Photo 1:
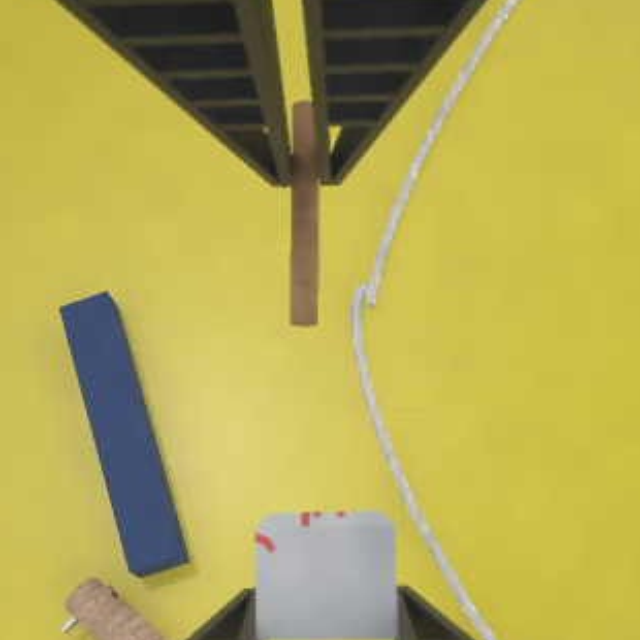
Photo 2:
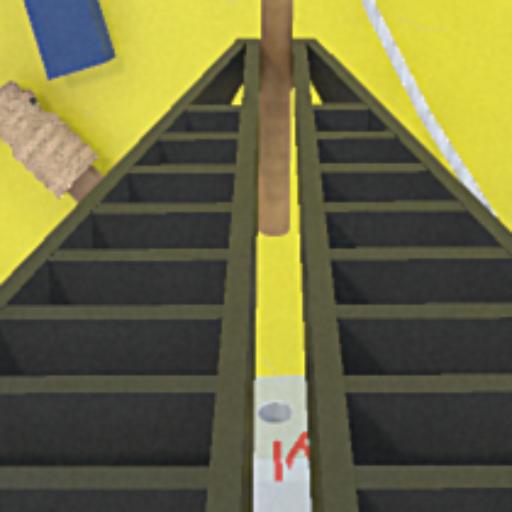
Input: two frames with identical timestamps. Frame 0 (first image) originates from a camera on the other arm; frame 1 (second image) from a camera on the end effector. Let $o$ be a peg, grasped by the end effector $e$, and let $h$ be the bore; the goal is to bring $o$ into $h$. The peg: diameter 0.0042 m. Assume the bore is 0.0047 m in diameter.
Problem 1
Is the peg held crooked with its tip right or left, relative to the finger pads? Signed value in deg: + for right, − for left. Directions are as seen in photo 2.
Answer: -1

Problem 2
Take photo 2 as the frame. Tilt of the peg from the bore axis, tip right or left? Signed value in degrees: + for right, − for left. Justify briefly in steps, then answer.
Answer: Tip at (273, 229)
30 mm back along its center line: (276, 9)
If it were straight, that would be at (270, 13)
The difference has a component of 6.1 px right
At about 7.91 px/mm, that's 6.1 / 7.91 = 0.8 mm
Its back end leans asin(0.8 / 30) = 2° that way, so its tip points left
Final answer: -2
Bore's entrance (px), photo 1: (306, 513)
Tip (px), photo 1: (304, 323)
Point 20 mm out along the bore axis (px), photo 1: (304, 377)
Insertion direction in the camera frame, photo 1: [0.02, 1.00, -0.03]
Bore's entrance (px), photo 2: (275, 411)
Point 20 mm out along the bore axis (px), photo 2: (273, 281)
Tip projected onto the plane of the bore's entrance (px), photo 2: (276, 413)
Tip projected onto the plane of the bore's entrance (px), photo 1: (307, 513)

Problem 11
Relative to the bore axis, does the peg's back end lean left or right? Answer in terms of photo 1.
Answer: Right
